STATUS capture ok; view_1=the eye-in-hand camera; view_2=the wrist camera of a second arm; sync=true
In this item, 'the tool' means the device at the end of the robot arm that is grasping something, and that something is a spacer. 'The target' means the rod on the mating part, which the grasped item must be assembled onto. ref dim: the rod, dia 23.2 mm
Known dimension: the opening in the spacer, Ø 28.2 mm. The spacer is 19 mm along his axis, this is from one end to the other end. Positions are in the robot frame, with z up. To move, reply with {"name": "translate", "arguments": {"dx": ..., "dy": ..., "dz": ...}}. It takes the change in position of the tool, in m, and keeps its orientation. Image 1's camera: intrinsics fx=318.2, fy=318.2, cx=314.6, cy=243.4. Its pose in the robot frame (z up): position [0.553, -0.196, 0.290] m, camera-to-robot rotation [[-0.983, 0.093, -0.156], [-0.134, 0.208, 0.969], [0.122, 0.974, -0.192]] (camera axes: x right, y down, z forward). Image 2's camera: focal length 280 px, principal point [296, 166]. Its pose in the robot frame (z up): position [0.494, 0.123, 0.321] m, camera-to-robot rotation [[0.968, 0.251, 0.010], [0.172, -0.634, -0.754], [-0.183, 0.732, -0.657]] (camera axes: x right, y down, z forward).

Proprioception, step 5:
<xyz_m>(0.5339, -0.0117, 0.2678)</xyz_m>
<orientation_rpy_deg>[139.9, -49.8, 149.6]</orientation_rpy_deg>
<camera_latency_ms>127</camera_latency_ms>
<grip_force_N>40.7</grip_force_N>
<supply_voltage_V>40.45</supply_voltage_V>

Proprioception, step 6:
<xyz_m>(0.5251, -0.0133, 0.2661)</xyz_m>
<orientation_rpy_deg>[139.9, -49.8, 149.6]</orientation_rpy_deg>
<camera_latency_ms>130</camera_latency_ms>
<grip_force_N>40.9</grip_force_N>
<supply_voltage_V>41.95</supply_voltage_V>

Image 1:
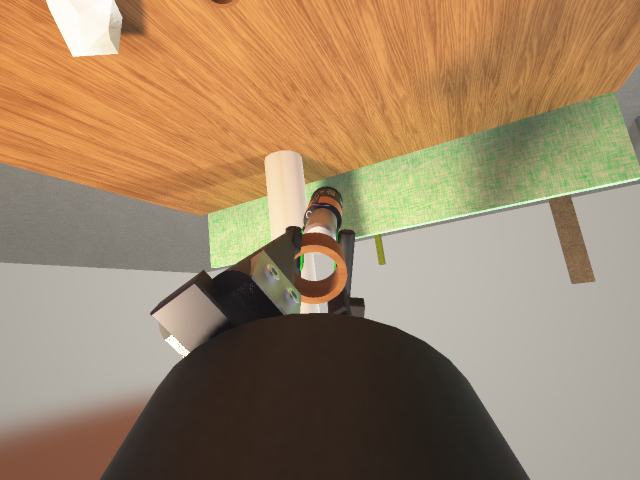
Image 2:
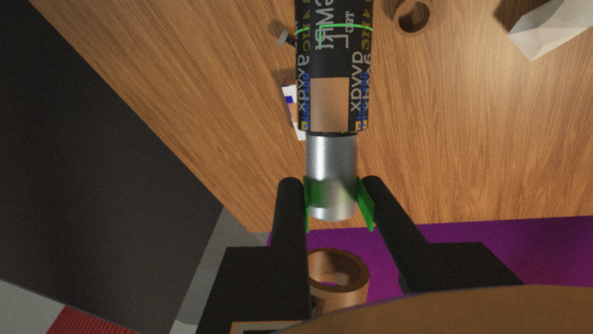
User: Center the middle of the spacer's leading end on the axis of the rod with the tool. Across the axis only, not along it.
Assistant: {"name": "translate", "arguments": {"dx": -0.0007, "dy": -0.0015, "dz": -0.0019}}
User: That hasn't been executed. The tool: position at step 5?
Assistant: (0.5339, -0.0117, 0.2678)
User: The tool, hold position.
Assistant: {"name": "translate", "arguments": {"dx": 0.0000, "dy": 0.0000, "dz": 0.0000}}
